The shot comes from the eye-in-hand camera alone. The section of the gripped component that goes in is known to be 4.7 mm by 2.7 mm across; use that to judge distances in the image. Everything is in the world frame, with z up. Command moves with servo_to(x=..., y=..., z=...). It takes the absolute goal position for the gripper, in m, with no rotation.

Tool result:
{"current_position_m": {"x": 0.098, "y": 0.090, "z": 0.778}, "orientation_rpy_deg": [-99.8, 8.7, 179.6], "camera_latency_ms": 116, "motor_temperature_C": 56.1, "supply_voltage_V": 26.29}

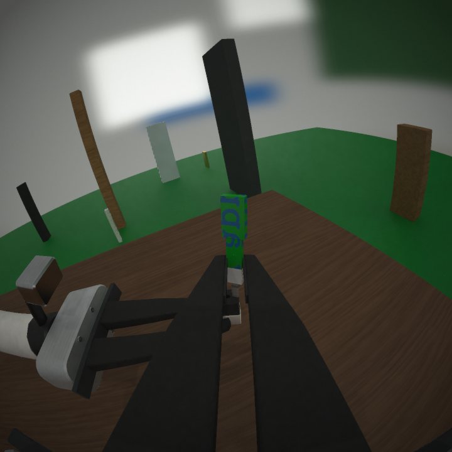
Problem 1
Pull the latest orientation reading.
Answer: [-99.8, 8.7, 179.6]
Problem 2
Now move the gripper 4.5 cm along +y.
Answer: servo_to(x=0.098, y=0.135, z=0.778)
